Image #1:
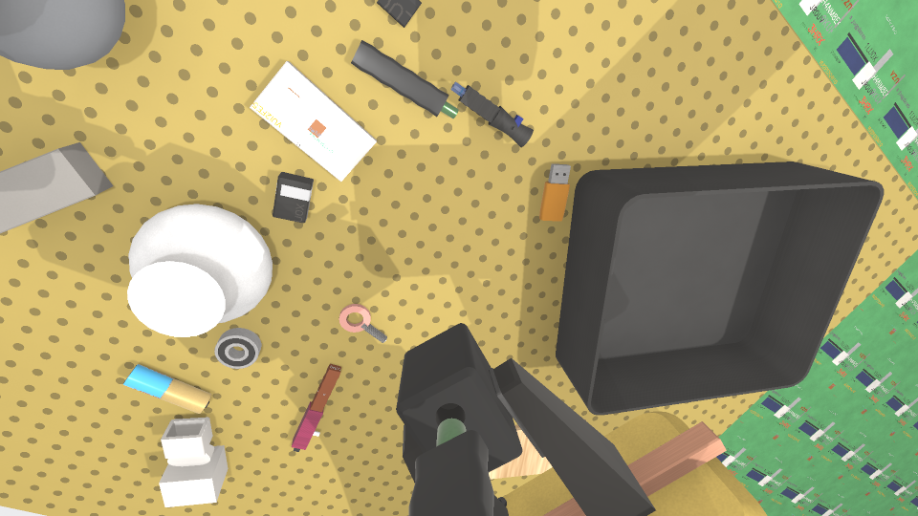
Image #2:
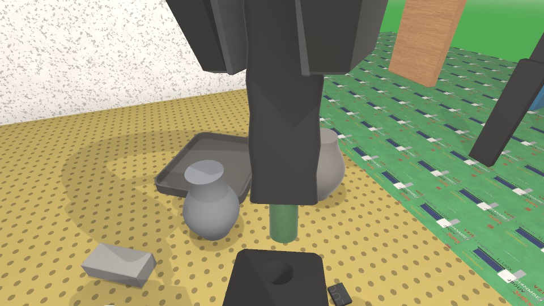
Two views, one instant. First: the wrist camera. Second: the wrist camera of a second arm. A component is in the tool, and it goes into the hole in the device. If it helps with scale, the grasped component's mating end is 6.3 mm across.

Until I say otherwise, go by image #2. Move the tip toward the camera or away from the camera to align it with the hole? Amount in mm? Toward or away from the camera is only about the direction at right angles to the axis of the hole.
Toward, 2 mm

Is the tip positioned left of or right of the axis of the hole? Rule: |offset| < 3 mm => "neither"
neither

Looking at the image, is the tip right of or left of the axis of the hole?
Right

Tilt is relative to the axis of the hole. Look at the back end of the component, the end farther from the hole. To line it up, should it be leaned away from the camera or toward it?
Toward it

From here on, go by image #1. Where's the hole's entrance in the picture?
(450, 416)

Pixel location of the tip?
(451, 430)

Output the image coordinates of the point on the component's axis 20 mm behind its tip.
(451, 494)

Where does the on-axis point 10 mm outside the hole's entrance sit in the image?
(452, 442)

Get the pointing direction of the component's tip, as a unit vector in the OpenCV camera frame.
[-0.01, -0.16, 0.99]

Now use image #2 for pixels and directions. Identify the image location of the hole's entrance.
(278, 271)

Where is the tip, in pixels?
(283, 234)

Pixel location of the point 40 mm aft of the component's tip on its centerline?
(284, 43)

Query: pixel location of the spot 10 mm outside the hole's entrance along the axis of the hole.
(278, 236)

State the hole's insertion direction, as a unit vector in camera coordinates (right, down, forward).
[-0.01, 0.94, 0.35]

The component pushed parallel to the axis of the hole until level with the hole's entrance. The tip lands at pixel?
(282, 266)

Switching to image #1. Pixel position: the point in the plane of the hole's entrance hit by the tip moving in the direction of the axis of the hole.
(450, 409)
